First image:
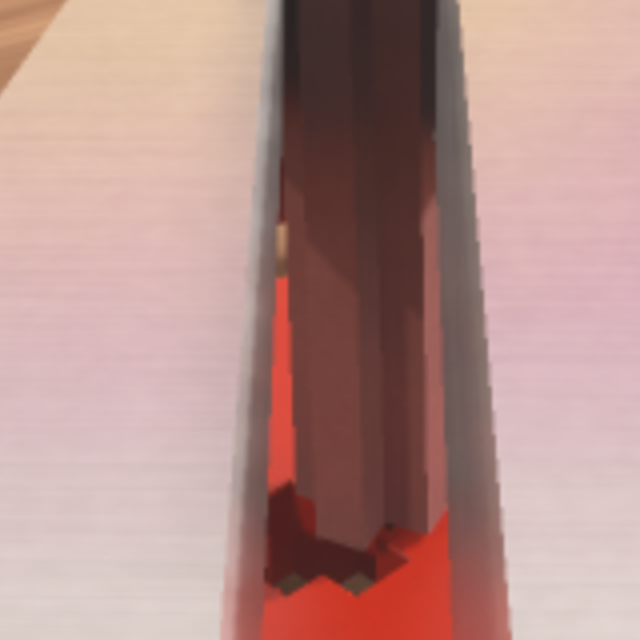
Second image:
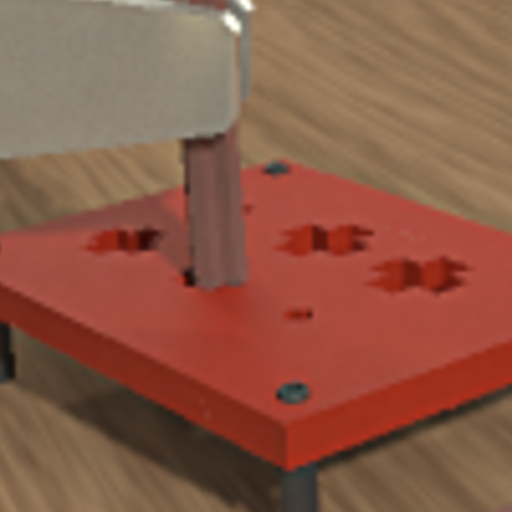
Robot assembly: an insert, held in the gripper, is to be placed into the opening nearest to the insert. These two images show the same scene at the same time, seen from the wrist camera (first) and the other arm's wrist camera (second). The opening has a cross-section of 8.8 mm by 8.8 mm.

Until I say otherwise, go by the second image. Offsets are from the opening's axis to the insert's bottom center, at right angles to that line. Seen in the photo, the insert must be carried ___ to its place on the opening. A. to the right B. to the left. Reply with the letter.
B

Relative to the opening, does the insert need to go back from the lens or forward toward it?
Back from the lens, 3.0 mm.

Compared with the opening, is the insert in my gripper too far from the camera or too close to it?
It's too close to the camera.

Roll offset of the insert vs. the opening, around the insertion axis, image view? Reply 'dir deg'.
ccw 19

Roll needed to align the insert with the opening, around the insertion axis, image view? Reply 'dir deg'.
cw 19

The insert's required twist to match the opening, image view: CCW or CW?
CW

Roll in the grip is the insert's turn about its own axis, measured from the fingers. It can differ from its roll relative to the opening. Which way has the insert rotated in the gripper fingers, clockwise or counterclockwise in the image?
Clockwise

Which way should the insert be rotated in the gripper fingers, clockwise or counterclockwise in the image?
Counterclockwise

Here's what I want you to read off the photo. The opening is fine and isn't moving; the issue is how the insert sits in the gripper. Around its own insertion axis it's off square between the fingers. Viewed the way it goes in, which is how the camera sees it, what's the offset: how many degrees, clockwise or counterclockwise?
26 degrees clockwise
